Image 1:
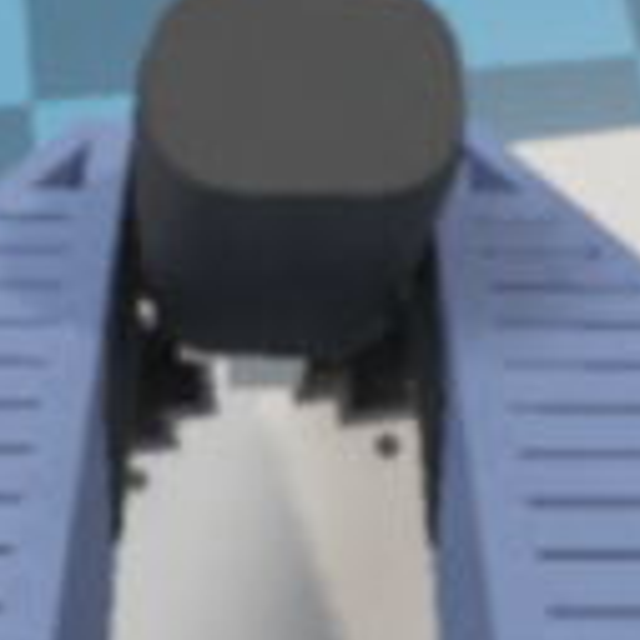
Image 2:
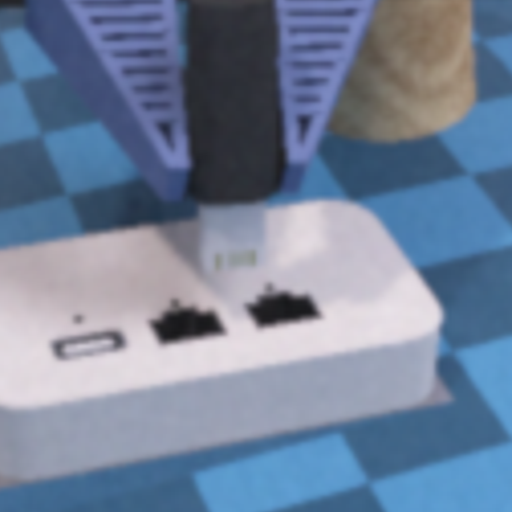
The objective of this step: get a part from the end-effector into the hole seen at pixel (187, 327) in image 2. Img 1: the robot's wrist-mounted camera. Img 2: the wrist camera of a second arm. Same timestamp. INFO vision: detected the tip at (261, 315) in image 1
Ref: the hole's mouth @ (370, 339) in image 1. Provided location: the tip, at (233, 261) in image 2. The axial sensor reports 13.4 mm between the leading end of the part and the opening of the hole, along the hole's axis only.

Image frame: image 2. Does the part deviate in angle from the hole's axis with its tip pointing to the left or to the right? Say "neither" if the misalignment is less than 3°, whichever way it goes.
neither

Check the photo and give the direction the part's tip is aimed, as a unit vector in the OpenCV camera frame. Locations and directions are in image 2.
[-0.08, 0.81, 0.58]

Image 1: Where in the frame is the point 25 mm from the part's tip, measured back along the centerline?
(277, 231)

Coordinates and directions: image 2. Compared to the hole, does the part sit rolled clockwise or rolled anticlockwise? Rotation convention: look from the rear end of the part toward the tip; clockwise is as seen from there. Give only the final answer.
clockwise

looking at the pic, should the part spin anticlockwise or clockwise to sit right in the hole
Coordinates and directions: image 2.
anticlockwise

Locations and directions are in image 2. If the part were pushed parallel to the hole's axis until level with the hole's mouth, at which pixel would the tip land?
(231, 319)

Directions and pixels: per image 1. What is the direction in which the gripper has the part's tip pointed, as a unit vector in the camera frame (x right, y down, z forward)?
[-0.04, 0.43, 0.90]

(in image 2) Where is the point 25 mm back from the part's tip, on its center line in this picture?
(232, 142)

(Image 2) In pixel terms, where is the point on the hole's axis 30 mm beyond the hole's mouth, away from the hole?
(189, 192)

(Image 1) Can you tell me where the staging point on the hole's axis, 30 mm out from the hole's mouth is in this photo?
(397, 230)

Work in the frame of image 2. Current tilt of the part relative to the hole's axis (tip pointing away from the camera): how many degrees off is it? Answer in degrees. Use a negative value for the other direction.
-2

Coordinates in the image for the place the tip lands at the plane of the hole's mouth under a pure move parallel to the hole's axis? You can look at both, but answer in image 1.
(260, 357)

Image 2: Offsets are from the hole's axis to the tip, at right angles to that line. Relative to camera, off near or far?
Far

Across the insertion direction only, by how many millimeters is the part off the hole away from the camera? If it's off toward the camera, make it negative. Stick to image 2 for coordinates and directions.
+3 mm

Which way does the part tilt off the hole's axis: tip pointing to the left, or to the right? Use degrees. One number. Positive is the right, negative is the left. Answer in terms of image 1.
-2

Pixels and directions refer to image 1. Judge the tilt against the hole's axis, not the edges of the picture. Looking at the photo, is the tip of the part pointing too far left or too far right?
It's pointing too far left.
